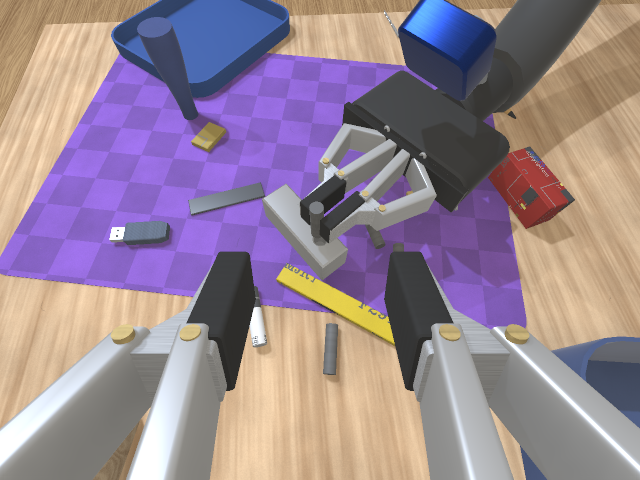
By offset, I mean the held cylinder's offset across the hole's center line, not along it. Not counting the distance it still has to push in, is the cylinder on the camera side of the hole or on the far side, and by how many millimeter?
On the camera side, 1.8 mm.

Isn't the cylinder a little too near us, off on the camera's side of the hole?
Yes

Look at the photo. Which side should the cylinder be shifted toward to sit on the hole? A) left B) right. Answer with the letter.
B
